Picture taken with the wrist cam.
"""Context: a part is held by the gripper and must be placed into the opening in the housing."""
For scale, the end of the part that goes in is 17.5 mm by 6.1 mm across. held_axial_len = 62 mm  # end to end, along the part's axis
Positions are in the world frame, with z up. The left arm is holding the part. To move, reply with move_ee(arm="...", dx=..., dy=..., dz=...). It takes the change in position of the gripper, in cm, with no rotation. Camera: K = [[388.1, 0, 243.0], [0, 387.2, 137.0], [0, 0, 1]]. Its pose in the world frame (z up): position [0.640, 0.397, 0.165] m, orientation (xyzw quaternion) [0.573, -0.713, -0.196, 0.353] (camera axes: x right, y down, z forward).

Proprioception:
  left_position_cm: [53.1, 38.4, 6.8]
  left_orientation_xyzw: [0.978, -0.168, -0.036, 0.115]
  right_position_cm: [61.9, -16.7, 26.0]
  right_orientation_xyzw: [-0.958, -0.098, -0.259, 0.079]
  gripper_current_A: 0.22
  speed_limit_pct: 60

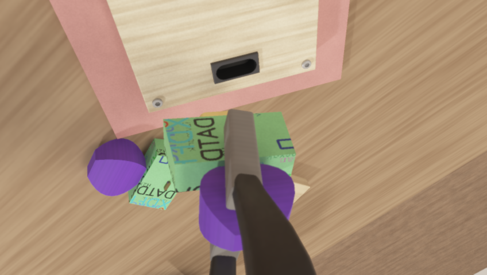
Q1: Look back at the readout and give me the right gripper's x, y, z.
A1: [61.9, -16.7, 26.0]
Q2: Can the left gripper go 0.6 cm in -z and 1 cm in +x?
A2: move_ee(arm="left", dx=1.0, dy=0.0, dz=-0.6)
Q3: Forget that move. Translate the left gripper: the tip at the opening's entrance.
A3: move_ee(arm="left", dx=0.0, dy=-1.6, dz=-2.9)
